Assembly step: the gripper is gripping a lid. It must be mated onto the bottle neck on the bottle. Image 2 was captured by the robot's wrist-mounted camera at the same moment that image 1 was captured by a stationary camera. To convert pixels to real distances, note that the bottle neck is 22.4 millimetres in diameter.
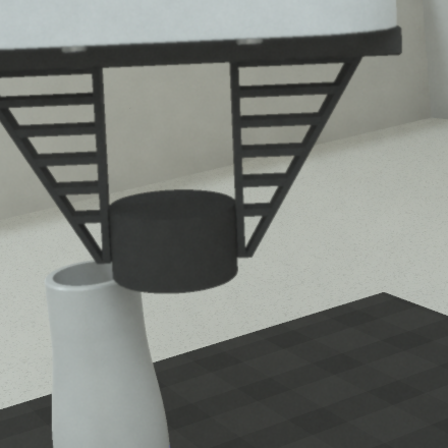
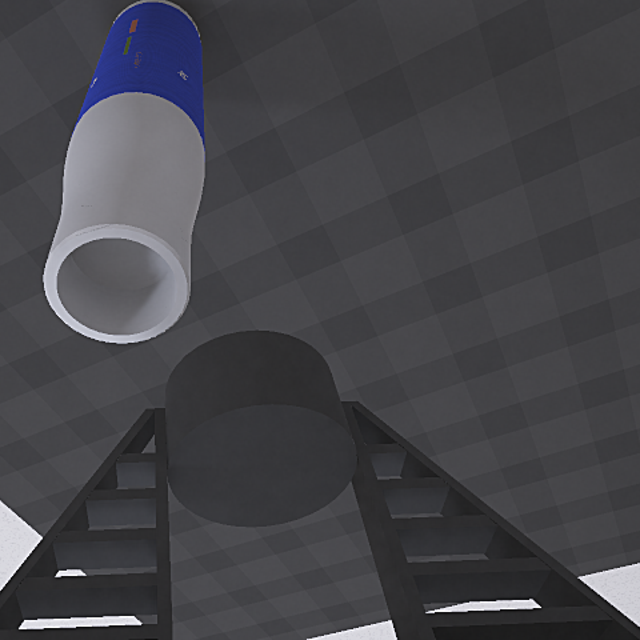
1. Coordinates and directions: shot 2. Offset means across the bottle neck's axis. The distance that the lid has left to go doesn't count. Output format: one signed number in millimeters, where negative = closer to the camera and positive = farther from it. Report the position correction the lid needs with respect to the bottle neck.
-18.2

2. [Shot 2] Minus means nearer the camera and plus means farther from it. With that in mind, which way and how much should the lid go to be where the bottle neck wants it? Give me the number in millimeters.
-18.2 mm

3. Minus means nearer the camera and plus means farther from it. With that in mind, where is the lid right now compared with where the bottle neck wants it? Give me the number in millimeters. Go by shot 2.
+18.2 mm

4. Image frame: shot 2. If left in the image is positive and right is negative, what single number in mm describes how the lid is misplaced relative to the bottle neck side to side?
-21.0 mm

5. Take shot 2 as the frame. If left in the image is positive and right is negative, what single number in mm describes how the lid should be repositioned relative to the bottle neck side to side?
+21.0 mm

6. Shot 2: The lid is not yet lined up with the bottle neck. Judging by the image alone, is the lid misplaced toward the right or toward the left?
Toward the right

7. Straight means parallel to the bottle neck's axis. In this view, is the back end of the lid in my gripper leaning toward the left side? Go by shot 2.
No

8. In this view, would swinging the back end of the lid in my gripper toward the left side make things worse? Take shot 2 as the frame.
No

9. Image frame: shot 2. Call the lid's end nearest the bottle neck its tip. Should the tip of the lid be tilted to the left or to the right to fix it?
The tip should be tilted to the right.
